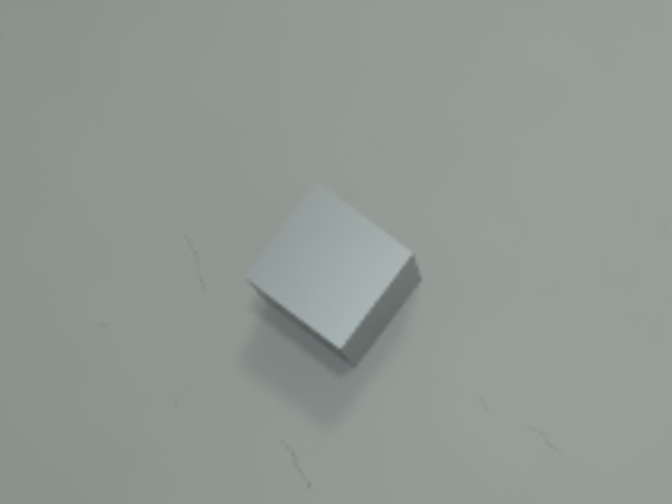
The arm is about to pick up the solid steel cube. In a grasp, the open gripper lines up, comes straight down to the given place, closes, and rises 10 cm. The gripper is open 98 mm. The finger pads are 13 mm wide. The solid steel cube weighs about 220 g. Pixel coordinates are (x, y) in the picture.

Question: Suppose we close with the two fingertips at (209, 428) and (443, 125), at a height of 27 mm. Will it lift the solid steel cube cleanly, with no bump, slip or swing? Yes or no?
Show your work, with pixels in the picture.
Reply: Way in: clear.
The fingers overlap it by 4 mm from their tips.
Width at the pads: 30 mm
Once gripped, the pads press on it head-on.
Weight: about 220 g
Center of mass: (336, 278), 0 mm horizontally from the middle of where it's gripped
The pads can hold that.
Answer: Yes
